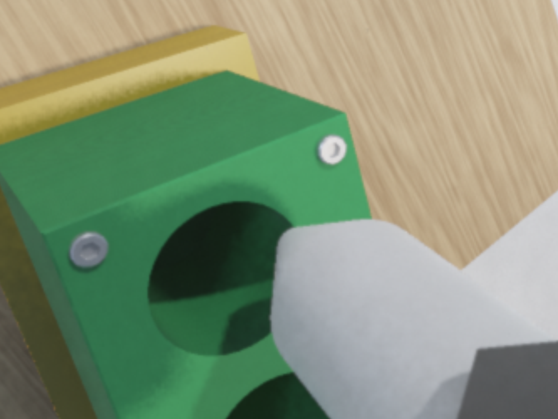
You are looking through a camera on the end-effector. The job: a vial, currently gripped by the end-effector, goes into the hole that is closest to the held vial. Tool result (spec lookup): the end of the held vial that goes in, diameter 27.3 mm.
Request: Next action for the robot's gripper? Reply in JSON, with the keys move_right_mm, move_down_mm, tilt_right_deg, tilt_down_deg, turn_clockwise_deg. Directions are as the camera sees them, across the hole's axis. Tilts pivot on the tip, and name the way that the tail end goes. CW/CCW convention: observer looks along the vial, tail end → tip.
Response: {"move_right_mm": -9.6, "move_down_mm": 6.9, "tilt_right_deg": 3, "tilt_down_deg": -3, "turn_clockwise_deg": 0}
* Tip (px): (295,245)
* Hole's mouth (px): (231,279)
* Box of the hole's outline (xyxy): [147, 201, 304, 355]
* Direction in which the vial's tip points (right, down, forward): [-0.55, -0.24, 0.80]
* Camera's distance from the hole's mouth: 16.3 cm
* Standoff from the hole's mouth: 7.9 mm
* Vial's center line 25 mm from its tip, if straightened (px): (362,291)
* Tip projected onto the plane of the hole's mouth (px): (277,232)
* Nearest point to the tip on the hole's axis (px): (247,293)
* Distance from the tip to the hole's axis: 11.9 mm
